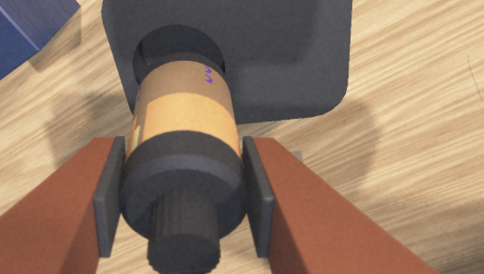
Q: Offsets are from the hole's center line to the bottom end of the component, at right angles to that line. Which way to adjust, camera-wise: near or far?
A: Near.
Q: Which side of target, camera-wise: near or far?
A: Far.
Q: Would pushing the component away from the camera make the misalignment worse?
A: Yes
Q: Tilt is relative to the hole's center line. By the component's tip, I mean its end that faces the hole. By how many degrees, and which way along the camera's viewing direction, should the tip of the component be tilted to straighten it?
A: 1.5° toward the camera
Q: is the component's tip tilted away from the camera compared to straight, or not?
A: yes
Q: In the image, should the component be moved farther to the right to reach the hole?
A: No
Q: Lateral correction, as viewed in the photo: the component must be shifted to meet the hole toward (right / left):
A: Left
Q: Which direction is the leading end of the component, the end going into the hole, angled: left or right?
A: left
